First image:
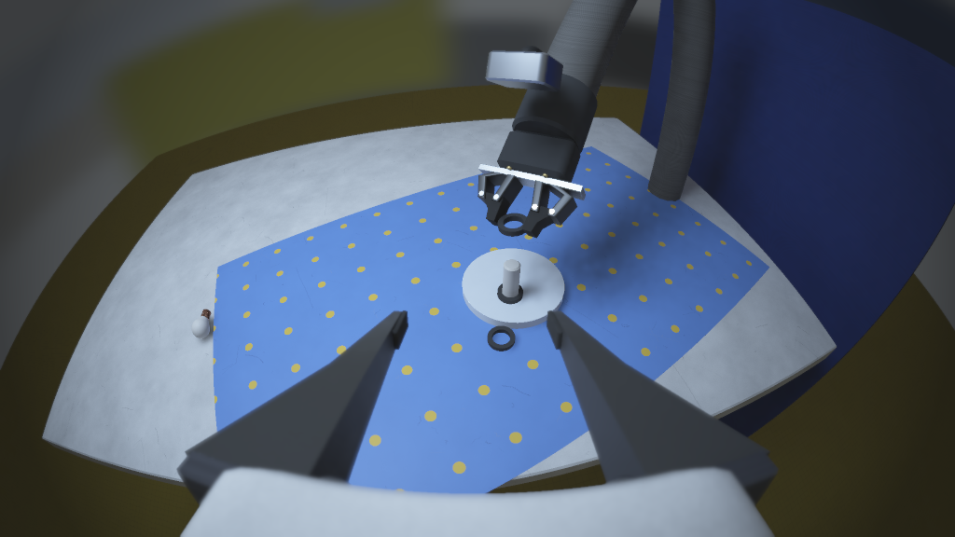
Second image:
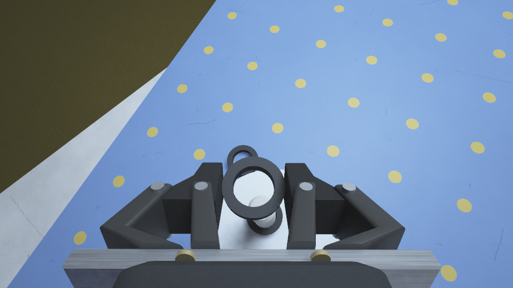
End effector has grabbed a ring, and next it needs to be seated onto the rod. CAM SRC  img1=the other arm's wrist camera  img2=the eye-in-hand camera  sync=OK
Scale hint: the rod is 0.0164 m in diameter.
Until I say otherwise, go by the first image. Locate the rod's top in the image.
[512, 263]
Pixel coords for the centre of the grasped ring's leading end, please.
[513, 227]
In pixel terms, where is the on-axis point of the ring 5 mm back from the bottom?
[513, 222]
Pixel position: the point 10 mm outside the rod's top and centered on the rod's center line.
[512, 256]
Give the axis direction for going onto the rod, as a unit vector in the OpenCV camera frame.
[0.02, 0.72, 0.69]
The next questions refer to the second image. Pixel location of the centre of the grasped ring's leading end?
[253, 189]
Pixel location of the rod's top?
[261, 208]
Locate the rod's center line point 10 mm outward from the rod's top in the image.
[260, 206]
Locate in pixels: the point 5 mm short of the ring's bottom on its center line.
[253, 185]
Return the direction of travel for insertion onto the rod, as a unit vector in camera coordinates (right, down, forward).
[0.08, 0.37, 0.93]
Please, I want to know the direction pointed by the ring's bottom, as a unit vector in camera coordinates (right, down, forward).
[-0.01, 0.43, 0.90]
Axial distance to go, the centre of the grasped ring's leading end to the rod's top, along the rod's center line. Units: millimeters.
44.8 mm
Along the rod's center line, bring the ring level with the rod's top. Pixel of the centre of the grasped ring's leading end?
[260, 204]
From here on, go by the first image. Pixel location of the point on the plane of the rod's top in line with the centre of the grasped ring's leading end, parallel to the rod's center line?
[511, 265]
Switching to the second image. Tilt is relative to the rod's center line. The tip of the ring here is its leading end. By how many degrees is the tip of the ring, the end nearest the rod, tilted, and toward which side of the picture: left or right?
5° to the left
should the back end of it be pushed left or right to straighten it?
left
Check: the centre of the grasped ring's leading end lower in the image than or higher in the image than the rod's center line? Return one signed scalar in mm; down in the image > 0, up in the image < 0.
-2.3
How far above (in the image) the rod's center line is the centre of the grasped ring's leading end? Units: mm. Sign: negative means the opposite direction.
2.3
